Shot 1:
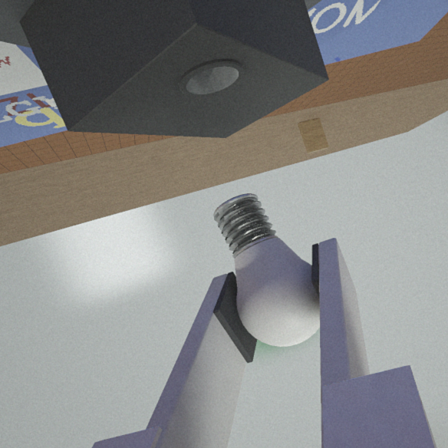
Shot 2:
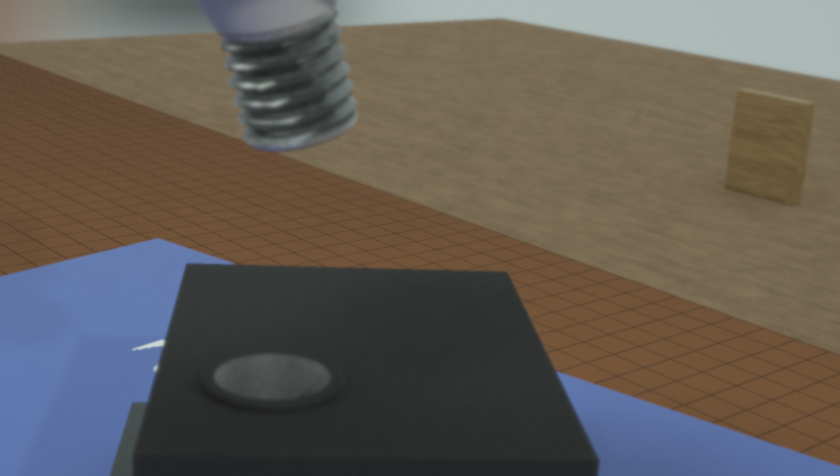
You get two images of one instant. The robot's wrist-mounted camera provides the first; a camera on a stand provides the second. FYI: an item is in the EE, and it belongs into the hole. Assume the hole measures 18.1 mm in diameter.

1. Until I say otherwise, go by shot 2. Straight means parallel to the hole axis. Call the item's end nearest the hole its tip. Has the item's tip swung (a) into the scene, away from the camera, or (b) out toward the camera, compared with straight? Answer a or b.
a

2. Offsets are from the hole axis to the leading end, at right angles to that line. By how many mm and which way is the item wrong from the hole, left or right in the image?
3.2 mm right

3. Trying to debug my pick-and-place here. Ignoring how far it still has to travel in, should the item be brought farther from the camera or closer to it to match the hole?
Farther

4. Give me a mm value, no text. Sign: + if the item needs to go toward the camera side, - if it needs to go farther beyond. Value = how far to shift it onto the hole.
-8.3

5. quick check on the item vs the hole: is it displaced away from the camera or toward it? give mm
toward the camera, 8.3 mm

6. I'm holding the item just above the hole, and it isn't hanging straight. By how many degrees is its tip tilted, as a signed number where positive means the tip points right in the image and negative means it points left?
13.8°
